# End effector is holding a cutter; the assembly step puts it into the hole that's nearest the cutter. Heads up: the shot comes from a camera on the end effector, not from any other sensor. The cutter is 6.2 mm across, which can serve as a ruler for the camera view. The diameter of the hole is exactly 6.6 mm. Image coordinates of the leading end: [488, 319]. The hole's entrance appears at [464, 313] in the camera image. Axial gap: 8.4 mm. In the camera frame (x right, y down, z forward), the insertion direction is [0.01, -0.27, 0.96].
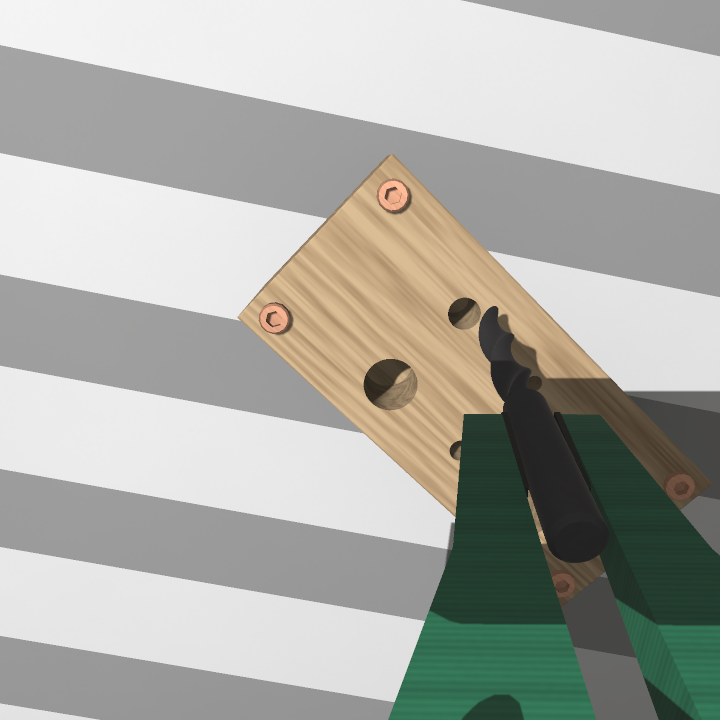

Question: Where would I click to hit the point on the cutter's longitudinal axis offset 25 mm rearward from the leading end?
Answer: [510, 372]
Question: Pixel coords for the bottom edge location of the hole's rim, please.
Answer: [463, 329]
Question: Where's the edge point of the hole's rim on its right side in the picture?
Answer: [480, 313]
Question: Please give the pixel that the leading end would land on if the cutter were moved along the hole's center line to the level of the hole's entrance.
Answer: [481, 311]
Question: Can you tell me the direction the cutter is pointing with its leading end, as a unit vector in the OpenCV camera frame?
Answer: [0.04, -0.38, 0.92]
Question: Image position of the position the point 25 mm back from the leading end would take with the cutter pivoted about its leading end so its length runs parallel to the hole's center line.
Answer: [516, 354]
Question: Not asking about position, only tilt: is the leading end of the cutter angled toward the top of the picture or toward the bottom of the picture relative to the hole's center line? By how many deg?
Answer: 7 deg up
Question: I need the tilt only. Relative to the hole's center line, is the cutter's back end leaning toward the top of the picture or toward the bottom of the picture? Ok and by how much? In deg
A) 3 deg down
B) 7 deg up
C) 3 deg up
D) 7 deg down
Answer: D
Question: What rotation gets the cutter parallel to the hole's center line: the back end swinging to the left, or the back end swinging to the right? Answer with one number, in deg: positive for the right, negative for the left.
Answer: 2
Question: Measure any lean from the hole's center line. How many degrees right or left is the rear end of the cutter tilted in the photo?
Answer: 2° left.
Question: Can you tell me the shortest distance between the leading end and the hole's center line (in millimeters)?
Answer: 3.5
